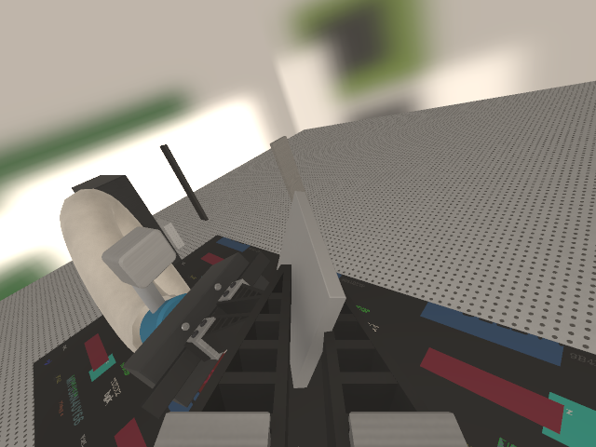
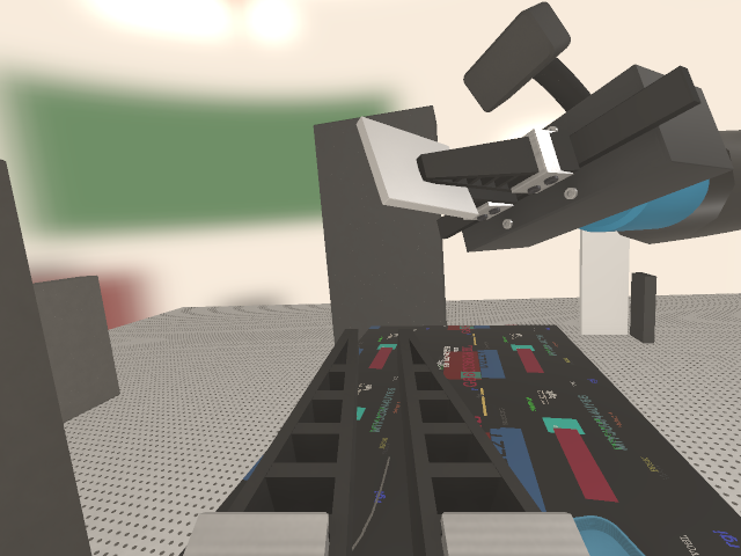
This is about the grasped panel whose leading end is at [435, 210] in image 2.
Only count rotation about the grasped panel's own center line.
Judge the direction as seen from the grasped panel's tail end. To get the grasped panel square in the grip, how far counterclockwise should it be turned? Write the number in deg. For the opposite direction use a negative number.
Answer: -9
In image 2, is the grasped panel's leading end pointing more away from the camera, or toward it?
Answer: Toward
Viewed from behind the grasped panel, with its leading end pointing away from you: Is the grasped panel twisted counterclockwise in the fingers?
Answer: Yes
